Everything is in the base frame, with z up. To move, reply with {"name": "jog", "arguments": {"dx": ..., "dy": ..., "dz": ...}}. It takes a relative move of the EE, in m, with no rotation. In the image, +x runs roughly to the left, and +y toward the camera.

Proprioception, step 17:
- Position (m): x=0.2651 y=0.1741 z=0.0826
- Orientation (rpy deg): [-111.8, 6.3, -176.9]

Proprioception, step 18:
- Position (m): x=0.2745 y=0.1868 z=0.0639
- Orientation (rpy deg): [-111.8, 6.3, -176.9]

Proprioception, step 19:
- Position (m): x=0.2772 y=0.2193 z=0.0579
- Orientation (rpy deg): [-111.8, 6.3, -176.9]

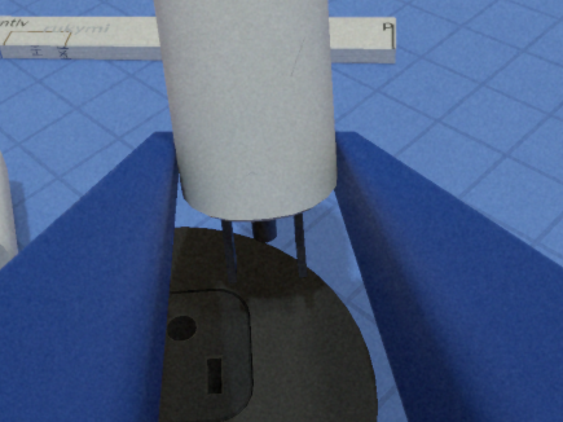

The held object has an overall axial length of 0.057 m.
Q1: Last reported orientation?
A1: [-111.8, 6.3, -176.9]
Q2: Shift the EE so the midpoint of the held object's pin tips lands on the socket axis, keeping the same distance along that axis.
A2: {"name": "jog", "arguments": {"dx": 0.0170, "dy": 0.0130, "dz": 0.0000}}
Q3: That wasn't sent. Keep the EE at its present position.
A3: {"name": "jog", "arguments": {"dx": 0.0000, "dy": 0.0000, "dz": 0.0000}}
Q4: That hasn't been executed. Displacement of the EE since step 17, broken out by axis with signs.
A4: x=0.0121 y=0.0452 z=-0.0247
